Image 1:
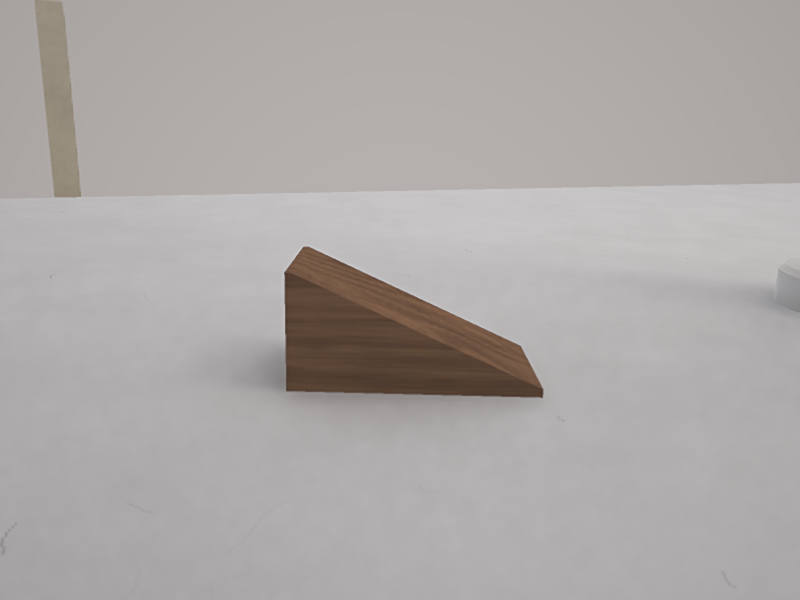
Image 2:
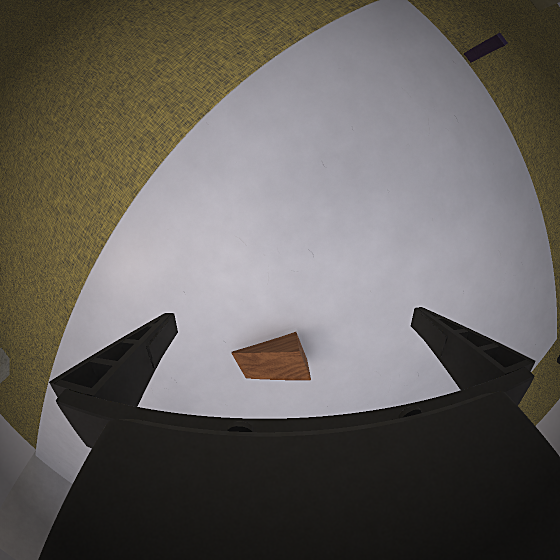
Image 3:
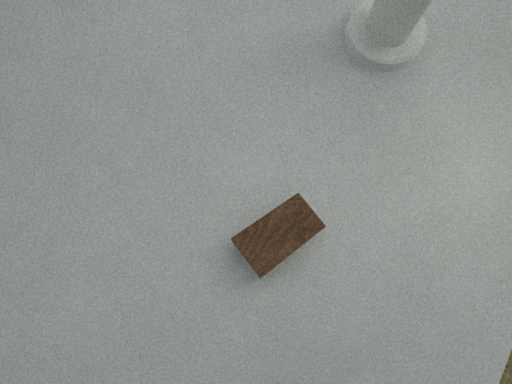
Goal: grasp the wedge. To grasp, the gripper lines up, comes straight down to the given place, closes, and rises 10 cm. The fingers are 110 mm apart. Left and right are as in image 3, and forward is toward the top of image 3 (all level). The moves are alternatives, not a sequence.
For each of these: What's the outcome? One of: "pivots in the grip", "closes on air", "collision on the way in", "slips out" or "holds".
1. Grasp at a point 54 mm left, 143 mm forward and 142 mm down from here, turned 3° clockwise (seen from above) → slips out
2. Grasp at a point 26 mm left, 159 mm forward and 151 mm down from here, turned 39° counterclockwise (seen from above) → collision on the way in
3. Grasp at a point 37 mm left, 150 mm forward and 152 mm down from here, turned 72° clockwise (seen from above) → holds
